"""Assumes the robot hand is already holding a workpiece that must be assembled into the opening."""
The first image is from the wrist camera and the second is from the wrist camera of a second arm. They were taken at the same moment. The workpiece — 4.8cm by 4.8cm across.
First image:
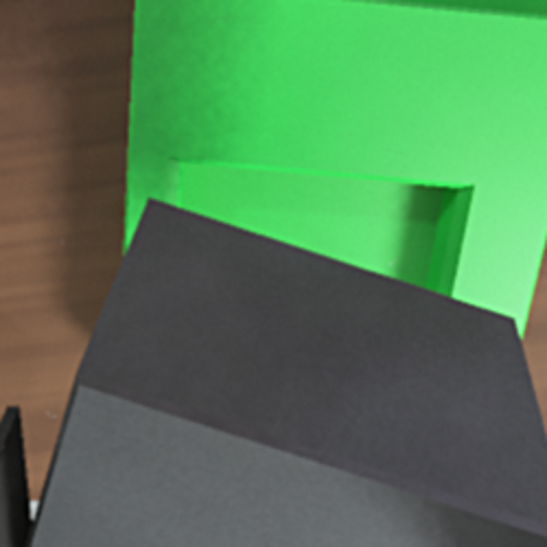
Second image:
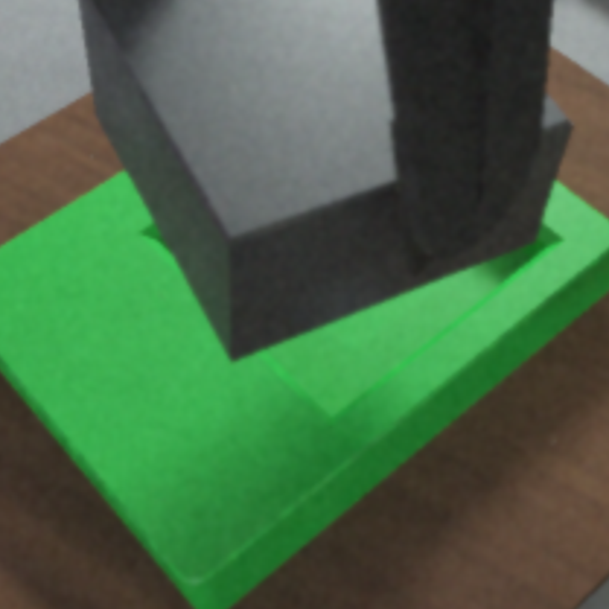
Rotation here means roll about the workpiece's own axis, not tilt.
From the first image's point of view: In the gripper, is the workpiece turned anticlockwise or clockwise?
Clockwise
